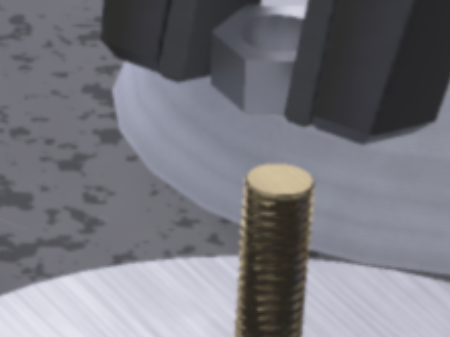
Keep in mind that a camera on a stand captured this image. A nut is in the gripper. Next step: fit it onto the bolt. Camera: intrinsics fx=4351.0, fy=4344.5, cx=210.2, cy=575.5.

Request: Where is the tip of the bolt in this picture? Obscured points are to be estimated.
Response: [279, 179]

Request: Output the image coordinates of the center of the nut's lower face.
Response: [277, 88]

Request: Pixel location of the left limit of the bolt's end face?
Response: [245, 176]

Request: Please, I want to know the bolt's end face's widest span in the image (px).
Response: 69 px

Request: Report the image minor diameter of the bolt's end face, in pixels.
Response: 32 px

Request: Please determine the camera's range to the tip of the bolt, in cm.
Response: 36.3 cm

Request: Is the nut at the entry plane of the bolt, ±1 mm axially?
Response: No

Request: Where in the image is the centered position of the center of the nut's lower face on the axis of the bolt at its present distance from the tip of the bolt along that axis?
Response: [286, 92]

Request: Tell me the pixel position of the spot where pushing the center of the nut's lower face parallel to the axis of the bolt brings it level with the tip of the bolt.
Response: [271, 175]

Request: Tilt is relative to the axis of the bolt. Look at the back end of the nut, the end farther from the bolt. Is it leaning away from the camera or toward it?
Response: Toward it

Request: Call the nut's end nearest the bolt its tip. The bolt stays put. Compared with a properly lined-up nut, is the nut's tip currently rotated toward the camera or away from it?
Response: The tip is rotated 2° away from the camera.

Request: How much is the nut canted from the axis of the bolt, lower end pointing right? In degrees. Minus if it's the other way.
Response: +2

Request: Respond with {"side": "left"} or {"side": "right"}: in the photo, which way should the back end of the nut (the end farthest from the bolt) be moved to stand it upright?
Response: {"side": "right"}
